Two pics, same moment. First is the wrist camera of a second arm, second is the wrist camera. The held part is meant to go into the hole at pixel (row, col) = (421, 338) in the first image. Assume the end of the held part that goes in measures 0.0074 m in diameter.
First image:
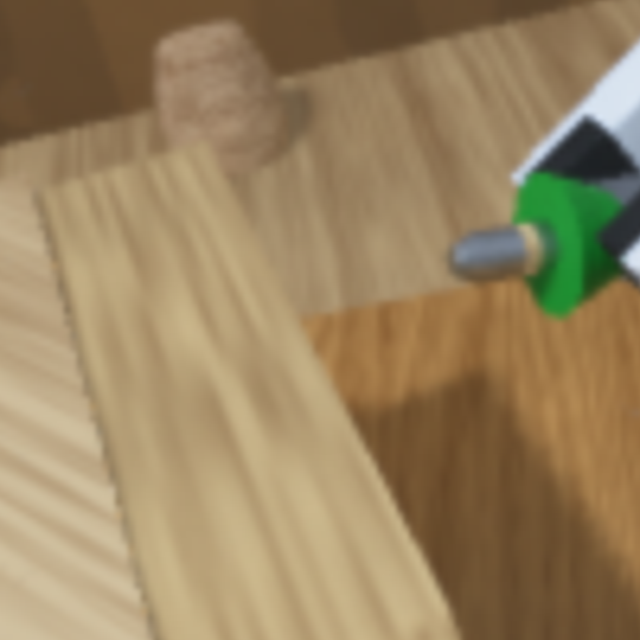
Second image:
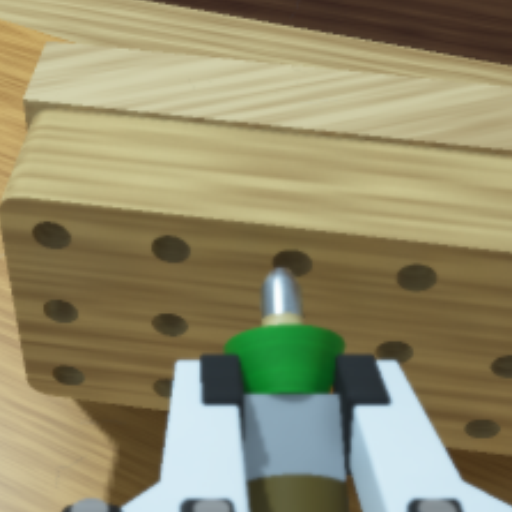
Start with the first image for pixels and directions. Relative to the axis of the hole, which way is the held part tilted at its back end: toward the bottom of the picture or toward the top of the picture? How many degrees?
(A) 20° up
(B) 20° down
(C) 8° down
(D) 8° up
C
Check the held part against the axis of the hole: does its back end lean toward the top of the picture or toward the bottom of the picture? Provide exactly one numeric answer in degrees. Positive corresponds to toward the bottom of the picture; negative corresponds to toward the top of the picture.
8
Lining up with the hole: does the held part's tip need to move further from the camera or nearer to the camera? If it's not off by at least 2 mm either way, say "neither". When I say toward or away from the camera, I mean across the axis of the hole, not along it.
Further
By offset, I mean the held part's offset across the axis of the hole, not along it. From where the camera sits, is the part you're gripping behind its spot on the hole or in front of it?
In front
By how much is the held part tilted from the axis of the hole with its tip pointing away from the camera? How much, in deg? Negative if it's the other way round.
-15
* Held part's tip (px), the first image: (452, 262)
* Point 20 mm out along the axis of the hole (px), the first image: (475, 369)
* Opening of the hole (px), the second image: (292, 263)
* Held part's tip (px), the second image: (280, 272)
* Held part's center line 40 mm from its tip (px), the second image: (292, 499)
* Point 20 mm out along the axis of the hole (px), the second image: (286, 340)
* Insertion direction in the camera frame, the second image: [0.14, -0.71, 0.69]
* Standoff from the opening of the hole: 20.2 mm
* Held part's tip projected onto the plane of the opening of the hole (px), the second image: (287, 194)
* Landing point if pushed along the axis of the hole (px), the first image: (306, 312)
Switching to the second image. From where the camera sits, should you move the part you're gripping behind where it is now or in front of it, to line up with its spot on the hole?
Behind
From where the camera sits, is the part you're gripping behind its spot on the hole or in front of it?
In front
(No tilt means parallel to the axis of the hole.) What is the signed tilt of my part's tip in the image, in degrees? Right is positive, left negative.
-7°
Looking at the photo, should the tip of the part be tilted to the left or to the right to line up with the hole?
To the right.
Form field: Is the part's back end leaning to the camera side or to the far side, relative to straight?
The back end leans 15° to the far side.
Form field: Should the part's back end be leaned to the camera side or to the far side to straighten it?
The back end should be leaned 15° to the camera side.
